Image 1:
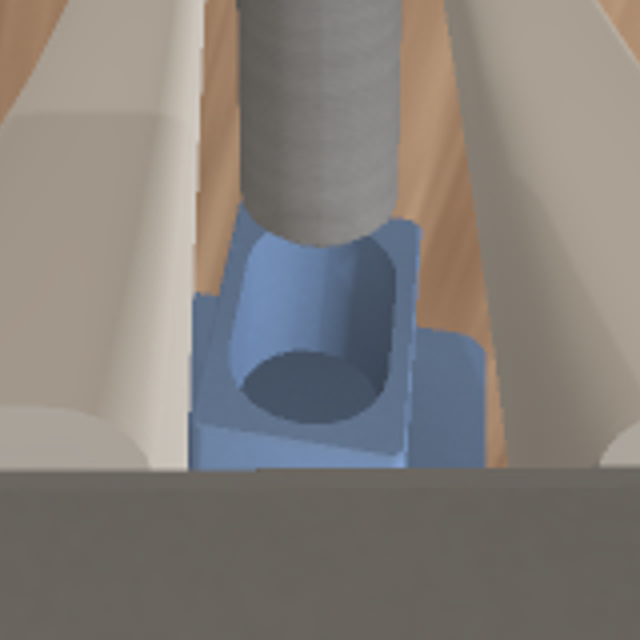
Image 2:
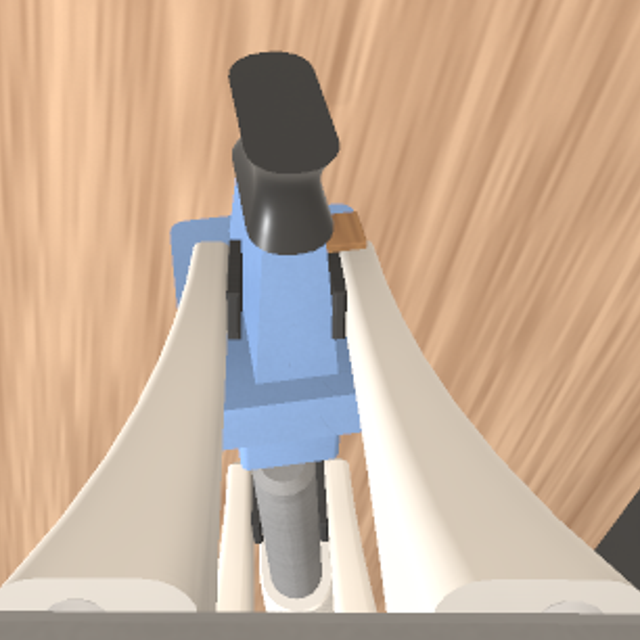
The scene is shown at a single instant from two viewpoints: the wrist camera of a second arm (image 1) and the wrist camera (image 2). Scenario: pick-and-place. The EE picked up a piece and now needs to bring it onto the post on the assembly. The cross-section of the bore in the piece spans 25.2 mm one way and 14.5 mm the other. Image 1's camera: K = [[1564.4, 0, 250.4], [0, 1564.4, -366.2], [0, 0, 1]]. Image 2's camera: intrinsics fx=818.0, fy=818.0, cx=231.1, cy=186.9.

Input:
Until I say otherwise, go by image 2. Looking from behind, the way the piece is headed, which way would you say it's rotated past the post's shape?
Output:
Counterclockwise.
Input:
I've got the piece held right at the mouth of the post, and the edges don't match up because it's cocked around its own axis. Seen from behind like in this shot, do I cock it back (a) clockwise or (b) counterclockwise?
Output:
a
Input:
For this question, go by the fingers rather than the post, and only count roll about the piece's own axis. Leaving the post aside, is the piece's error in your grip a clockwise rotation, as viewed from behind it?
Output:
No
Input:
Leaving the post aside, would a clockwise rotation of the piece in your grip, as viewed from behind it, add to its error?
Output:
No
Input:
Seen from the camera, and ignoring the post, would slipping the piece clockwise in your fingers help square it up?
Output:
Yes
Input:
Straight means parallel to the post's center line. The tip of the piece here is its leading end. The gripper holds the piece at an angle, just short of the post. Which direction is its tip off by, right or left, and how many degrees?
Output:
Left, 4.0 degrees
